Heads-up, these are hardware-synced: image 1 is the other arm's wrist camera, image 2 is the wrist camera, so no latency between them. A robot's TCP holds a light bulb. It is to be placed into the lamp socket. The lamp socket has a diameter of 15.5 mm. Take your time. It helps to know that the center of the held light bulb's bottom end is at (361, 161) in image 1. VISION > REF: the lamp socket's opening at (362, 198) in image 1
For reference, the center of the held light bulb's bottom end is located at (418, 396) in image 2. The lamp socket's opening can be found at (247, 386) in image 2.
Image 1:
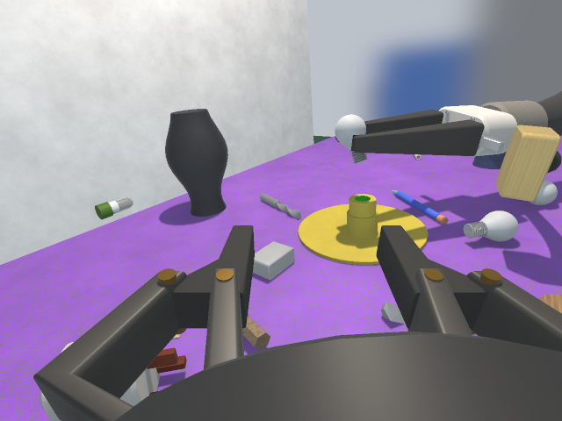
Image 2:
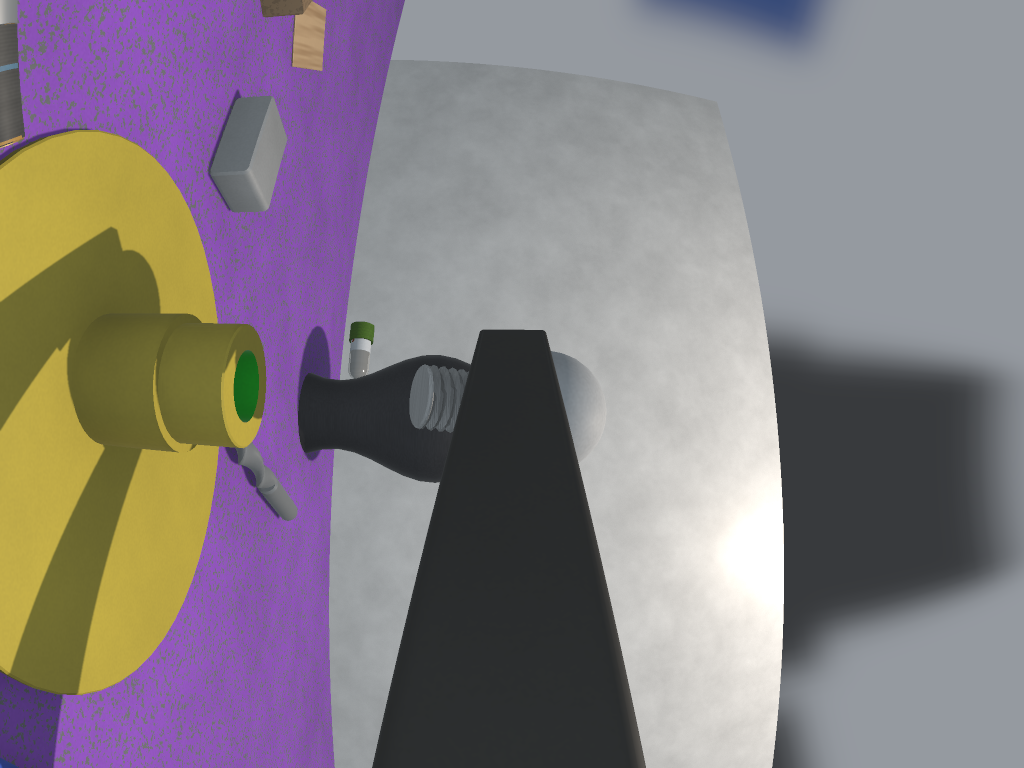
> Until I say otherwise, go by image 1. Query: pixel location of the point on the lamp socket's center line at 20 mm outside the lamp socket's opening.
(362, 179)
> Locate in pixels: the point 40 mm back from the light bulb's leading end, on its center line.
(347, 121)
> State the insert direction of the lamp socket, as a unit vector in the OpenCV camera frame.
[0.09, 0.91, 0.40]
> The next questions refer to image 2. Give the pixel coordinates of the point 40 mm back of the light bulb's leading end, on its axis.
(575, 415)
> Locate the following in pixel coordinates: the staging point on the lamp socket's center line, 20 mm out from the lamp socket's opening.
(335, 390)
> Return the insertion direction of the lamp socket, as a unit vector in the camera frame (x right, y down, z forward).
[-0.99, -0.04, -0.12]
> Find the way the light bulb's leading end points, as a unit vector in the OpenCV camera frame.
[-0.88, -0.13, -0.46]
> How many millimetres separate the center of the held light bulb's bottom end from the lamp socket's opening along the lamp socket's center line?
37.4 mm
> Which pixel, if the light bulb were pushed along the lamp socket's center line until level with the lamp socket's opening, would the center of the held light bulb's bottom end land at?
(249, 388)
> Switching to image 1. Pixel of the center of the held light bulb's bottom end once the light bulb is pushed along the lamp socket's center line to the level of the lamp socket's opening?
(360, 198)
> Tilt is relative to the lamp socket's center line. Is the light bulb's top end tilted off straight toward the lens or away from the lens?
Away from the lens, 10 degrees.
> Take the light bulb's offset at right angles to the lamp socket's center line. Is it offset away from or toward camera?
Away
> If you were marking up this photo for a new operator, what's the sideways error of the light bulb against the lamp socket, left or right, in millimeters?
Left, 1.7 mm
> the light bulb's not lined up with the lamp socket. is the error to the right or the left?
to the left
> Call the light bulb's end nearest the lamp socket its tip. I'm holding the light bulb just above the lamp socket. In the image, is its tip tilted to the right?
Yes
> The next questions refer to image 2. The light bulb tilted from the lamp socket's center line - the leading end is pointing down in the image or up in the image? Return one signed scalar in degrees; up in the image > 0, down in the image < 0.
+5
